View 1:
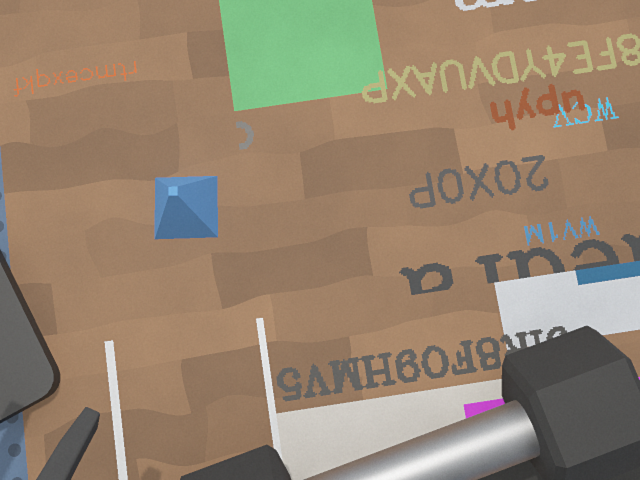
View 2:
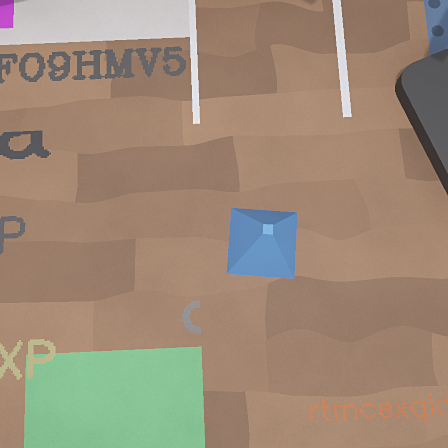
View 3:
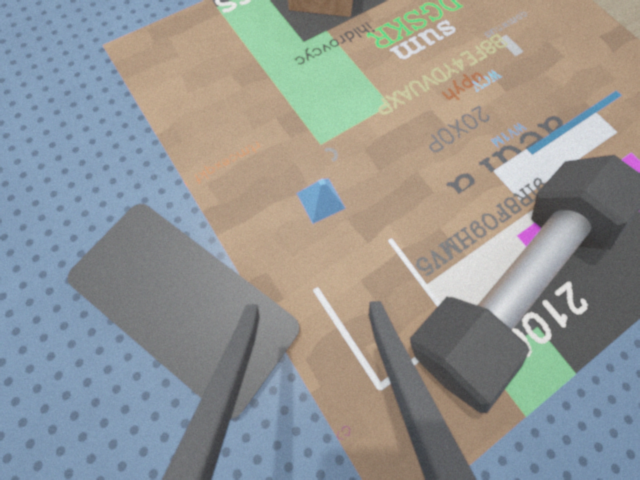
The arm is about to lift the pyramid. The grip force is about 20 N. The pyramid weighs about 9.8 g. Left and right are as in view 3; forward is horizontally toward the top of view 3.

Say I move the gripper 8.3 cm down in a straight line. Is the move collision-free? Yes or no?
No
